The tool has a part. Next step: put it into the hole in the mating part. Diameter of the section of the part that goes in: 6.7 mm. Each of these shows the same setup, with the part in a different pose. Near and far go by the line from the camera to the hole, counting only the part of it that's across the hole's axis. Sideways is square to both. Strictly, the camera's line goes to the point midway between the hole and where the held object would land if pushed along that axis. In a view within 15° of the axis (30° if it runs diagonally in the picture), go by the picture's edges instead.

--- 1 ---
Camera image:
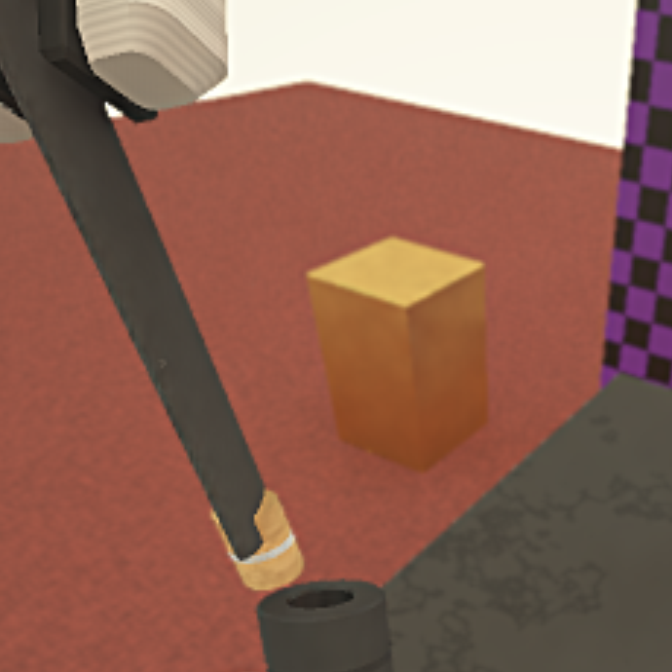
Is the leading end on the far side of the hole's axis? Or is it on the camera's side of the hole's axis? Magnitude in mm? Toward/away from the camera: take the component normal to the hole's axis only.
camera's side, 0.2 mm

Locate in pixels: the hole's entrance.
x=321, y=597

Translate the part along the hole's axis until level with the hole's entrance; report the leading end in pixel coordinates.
x=279, y=603

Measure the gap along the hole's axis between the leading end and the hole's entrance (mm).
3.6 mm

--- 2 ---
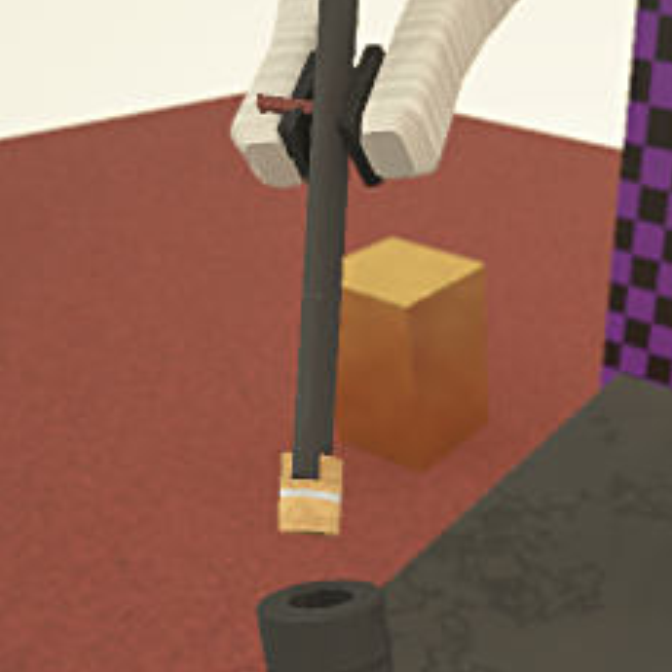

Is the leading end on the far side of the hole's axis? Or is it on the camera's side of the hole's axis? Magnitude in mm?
far side, 3.6 mm

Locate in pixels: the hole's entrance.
x=321, y=597

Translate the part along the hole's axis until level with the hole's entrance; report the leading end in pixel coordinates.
x=316, y=588

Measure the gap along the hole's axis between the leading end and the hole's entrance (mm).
6.9 mm

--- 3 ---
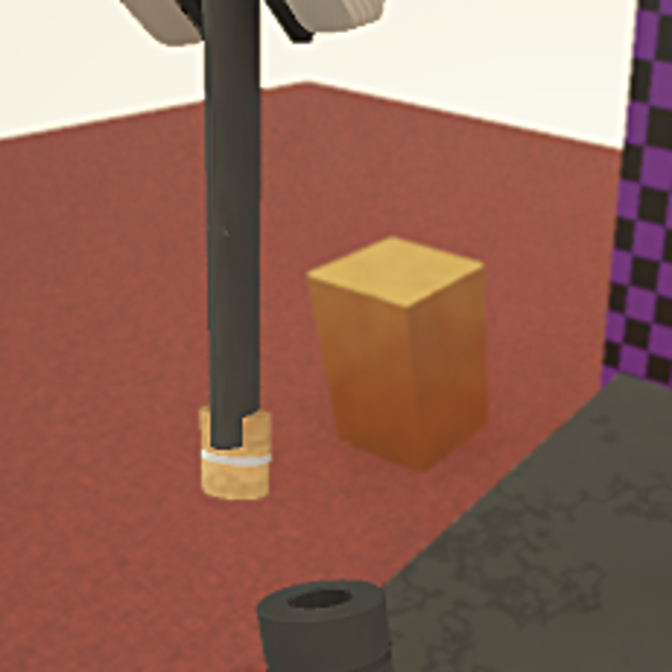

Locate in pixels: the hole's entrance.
x=321, y=597

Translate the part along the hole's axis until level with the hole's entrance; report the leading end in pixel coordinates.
x=254, y=597

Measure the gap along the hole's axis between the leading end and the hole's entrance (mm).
12.5 mm

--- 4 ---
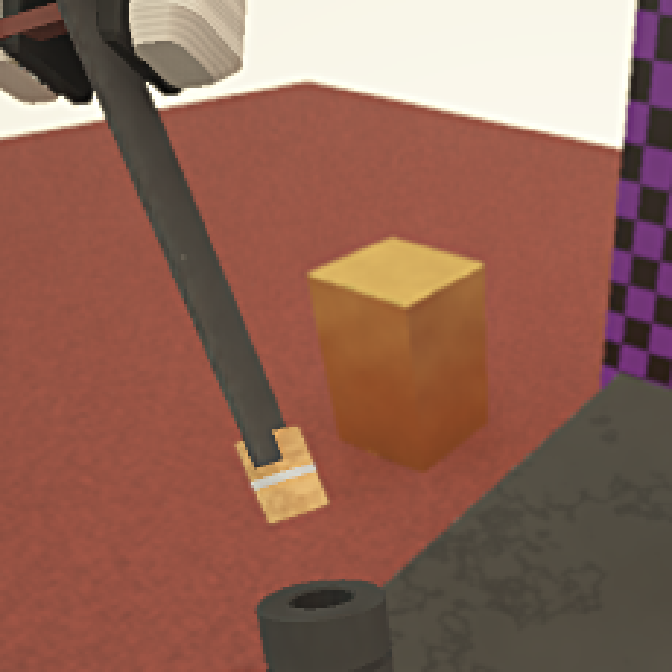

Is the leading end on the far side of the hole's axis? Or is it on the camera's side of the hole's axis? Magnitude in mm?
camera's side, 0.9 mm

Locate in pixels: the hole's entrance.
x=321, y=597

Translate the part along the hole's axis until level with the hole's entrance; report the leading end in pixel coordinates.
x=312, y=600

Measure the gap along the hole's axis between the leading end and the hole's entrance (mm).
10.2 mm

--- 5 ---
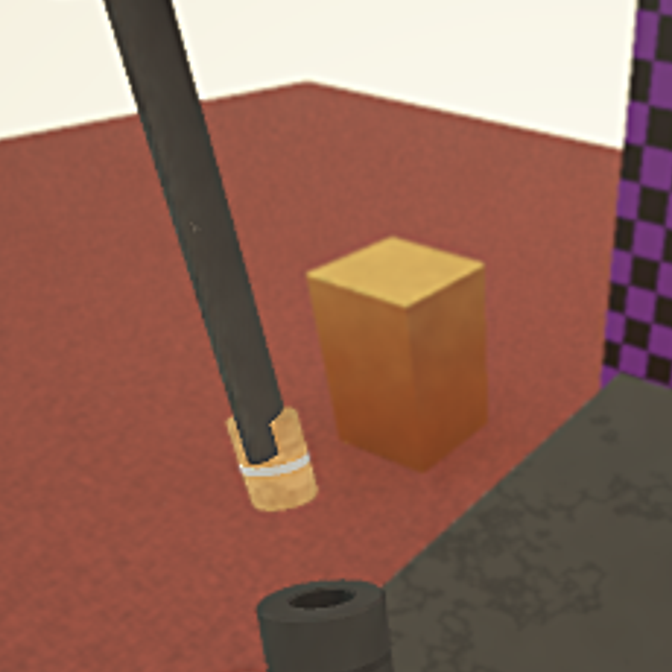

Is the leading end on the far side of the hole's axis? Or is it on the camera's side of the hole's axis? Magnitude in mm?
camera's side, 3.2 mm

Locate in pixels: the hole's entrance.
x=321, y=597

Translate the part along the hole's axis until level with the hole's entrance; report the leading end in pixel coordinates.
x=302, y=608

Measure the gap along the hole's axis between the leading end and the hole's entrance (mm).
12.4 mm

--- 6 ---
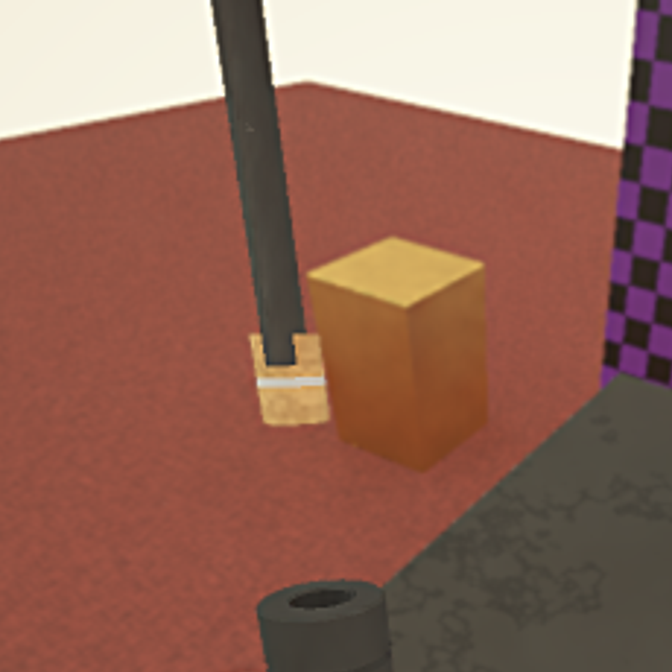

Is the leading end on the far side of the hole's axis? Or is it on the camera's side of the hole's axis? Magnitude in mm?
0.0 mm

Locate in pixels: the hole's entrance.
x=321, y=597

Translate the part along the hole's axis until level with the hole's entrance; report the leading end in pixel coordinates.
x=321, y=597

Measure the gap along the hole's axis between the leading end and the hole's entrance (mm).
20.0 mm

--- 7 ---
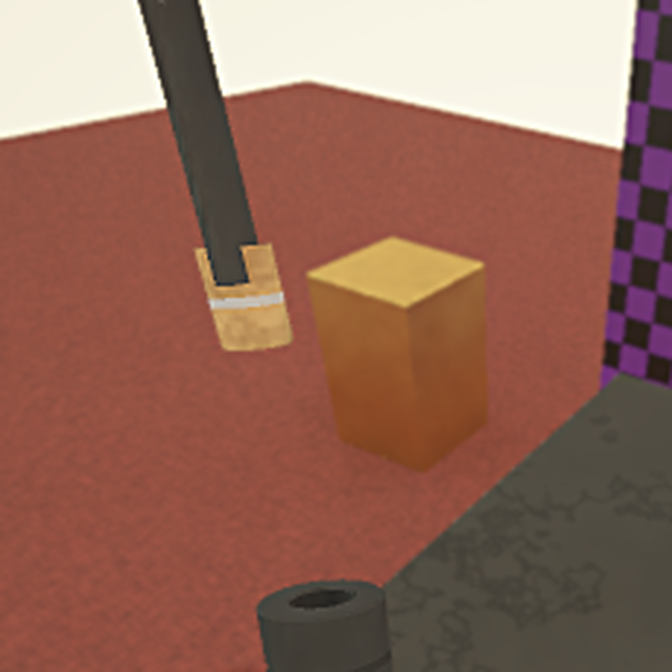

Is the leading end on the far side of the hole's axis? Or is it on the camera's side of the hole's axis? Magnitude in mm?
camera's side, 2.4 mm

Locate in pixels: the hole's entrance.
x=321, y=597

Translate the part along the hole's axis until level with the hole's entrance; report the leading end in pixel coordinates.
x=298, y=606

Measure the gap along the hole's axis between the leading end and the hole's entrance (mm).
27.8 mm

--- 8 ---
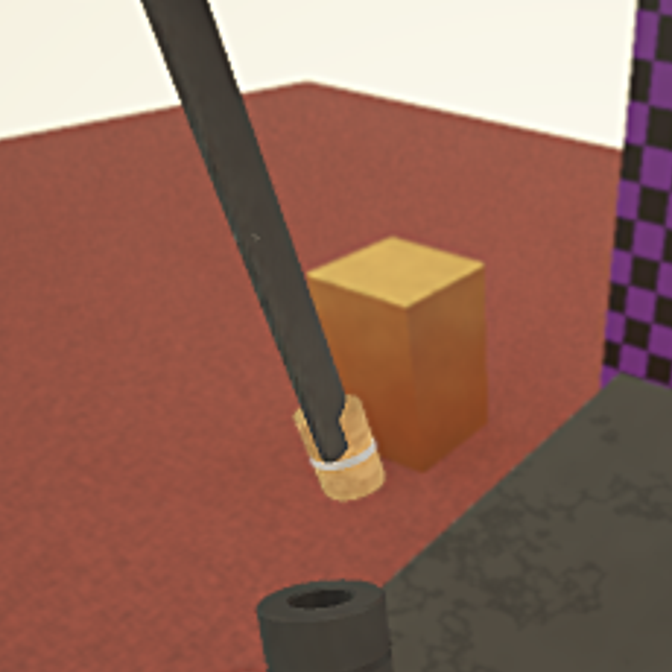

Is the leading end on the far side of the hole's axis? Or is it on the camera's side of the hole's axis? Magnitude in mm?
camera's side, 3.4 mm

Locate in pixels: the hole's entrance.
x=321, y=597

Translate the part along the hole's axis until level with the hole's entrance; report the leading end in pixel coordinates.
x=368, y=600

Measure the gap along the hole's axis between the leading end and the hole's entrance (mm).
13.4 mm
